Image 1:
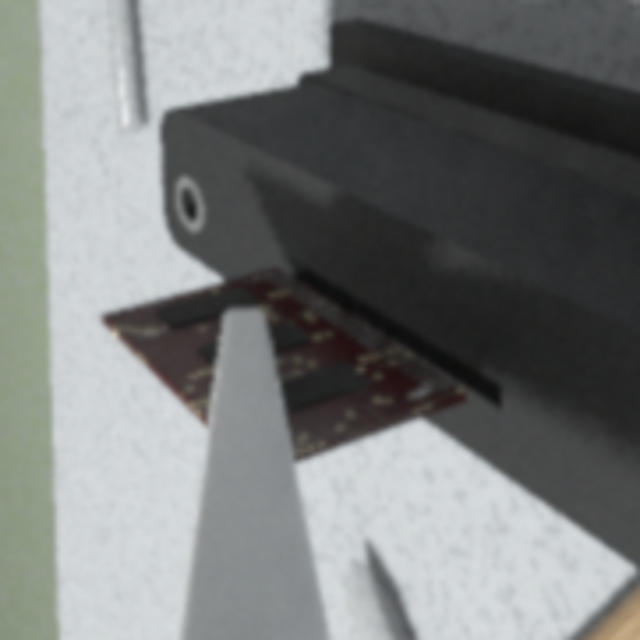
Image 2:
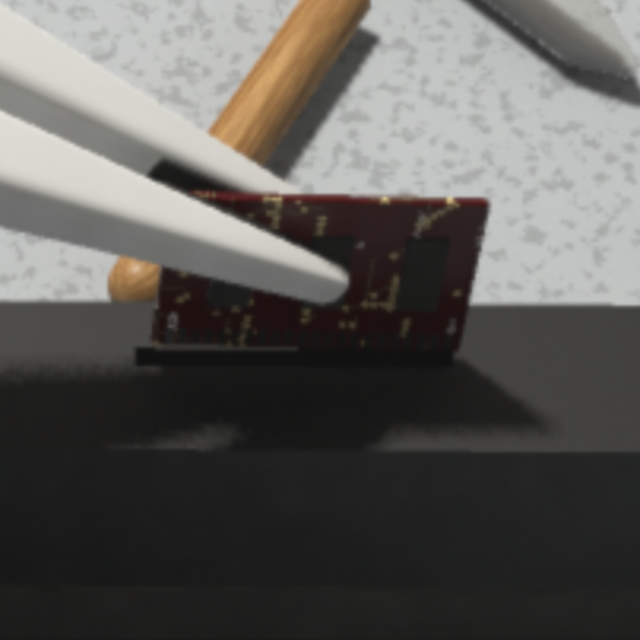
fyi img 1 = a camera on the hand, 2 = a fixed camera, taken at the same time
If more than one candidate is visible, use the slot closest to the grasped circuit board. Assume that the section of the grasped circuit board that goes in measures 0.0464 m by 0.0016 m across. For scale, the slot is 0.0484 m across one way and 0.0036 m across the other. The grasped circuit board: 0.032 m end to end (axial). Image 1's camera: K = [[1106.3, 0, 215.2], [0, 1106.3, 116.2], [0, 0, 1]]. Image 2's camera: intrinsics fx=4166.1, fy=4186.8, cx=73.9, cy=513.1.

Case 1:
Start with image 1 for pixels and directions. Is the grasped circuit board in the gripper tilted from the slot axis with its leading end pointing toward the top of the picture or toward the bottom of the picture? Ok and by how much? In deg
down, 1°
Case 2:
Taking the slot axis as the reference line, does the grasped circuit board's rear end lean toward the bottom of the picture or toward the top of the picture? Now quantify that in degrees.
up, 1°
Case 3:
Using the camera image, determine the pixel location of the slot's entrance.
x=383, y=324
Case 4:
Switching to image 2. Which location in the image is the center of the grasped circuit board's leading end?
x=305, y=344
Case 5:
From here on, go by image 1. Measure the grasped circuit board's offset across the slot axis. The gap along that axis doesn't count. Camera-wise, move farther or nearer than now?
Nearer
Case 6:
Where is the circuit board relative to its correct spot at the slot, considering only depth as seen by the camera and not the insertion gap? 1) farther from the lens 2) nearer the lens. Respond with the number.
1
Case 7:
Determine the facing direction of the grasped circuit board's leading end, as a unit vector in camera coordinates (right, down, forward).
[0.88, -0.17, 0.45]
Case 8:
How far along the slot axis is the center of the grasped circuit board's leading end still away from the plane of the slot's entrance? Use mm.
3.1 mm
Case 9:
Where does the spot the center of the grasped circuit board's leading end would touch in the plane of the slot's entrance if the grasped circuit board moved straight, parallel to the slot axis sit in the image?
x=378, y=320
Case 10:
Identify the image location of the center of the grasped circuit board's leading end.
x=361, y=326
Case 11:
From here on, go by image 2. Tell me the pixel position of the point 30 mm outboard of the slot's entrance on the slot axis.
x=311, y=221
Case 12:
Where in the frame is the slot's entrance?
x=295, y=357
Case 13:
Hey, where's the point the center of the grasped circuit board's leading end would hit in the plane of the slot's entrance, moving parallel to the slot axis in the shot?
x=303, y=358
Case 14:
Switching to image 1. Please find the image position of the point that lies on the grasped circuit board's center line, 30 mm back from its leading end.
x=179, y=381
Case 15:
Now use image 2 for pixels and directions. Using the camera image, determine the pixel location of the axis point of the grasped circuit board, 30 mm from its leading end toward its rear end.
x=329, y=206
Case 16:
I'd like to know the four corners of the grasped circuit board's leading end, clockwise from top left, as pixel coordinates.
x=153, y=337, x=455, y=343, x=456, y=351, x=154, y=345
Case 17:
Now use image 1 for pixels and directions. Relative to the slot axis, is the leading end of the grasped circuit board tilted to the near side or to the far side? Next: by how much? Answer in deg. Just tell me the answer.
near side, 2°
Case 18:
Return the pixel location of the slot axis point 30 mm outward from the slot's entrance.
x=207, y=381
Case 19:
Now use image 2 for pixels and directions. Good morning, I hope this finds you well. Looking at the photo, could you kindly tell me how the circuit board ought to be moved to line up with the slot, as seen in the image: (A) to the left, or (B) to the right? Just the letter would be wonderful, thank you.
A
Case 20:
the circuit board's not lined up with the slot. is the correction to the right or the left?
to the left
